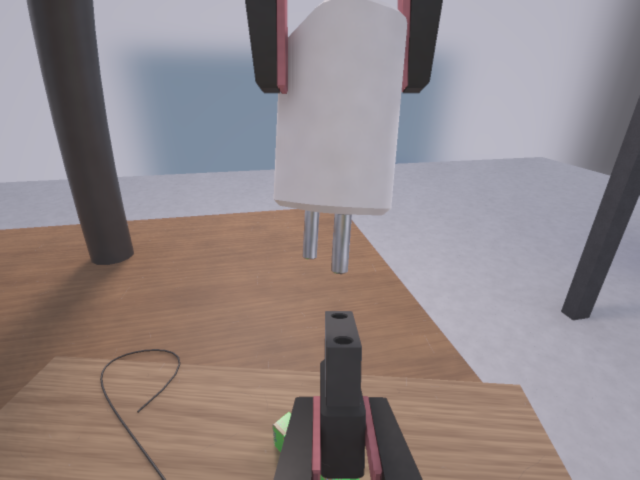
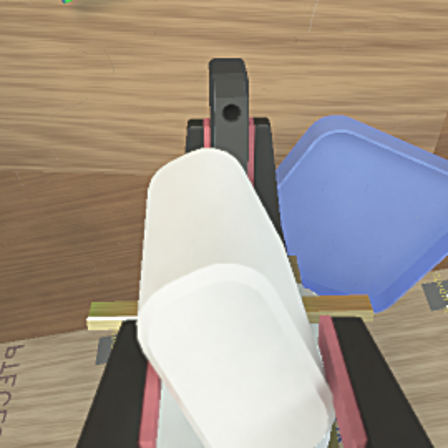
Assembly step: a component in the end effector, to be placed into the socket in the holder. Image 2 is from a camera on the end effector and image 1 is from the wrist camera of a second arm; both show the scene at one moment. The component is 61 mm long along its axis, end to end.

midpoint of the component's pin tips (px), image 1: (323, 265)
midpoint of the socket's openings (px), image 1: (341, 326)
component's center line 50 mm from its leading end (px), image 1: (334, 77)
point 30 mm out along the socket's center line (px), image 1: (342, 227)
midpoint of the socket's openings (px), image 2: (231, 144)
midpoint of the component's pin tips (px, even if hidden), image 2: (213, 192)
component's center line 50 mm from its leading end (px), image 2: (233, 330)
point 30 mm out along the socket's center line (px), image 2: (237, 195)
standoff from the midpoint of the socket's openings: 19.8 mm
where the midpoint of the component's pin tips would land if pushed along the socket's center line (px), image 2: (212, 158)
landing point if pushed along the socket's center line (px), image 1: (322, 332)
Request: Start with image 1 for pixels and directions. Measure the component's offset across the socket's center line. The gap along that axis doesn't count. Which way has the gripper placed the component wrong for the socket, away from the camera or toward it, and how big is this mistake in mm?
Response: Toward the camera, 4.6 mm.
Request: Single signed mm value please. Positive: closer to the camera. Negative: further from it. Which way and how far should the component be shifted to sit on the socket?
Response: -4.6
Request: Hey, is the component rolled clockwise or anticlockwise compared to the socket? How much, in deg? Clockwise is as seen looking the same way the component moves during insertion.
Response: anticlockwise, 25.2°
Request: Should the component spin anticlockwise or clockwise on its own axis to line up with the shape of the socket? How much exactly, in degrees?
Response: clockwise, 25.2°
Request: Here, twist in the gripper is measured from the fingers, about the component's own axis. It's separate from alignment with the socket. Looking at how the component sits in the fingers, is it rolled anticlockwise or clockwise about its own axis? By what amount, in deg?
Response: anticlockwise, 26.5°
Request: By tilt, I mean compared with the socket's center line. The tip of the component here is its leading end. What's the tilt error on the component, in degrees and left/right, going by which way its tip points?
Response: 3.1° left
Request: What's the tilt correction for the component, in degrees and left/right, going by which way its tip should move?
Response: 3.1° right
